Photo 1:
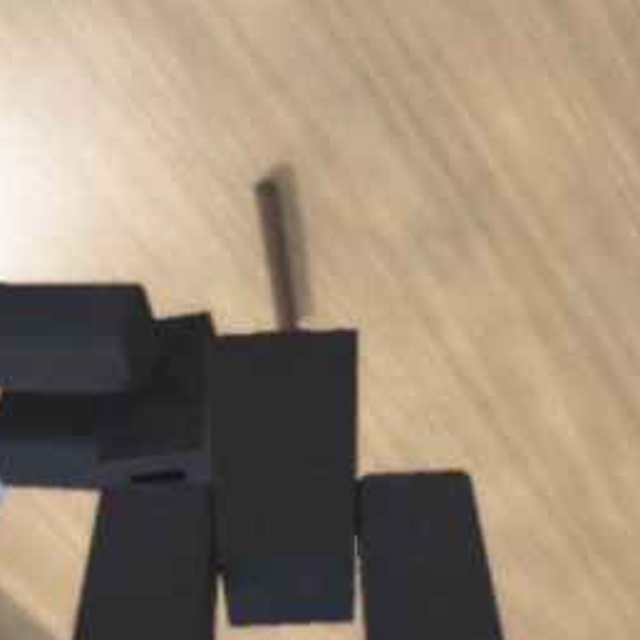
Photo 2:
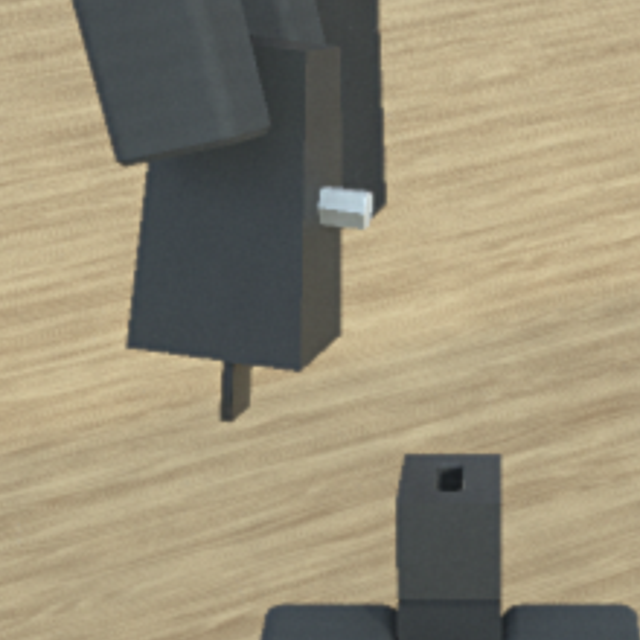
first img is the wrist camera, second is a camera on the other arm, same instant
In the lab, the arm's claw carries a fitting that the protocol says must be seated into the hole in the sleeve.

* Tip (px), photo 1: (282, 333)
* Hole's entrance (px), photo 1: (158, 478)
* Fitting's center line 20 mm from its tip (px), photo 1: (286, 494)
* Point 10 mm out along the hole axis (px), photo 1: (153, 547)
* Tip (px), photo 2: (235, 413)
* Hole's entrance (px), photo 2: (450, 477)
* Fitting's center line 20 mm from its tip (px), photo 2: (247, 176)
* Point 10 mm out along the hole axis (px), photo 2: (449, 344)
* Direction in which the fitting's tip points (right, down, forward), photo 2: [-0.11, 0.94, 0.33]
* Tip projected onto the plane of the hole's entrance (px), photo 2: (235, 416)
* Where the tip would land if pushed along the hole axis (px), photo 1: (282, 332)
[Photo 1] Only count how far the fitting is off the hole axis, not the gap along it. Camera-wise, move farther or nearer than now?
Farther
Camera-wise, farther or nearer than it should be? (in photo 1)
Nearer
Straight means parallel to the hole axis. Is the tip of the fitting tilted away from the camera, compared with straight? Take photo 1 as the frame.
No
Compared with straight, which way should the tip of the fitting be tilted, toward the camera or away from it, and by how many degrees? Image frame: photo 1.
Away from the camera, 6°
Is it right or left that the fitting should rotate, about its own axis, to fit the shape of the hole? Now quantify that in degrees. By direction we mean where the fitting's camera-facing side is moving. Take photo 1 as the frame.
8° left
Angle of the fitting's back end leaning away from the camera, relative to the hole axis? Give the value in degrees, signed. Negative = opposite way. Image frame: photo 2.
-1
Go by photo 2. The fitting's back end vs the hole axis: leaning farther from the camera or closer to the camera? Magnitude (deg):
1° closer
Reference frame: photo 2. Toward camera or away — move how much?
19.6 mm toward the camera.
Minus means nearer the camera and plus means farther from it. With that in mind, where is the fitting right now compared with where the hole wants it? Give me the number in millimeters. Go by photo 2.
+19.6 mm
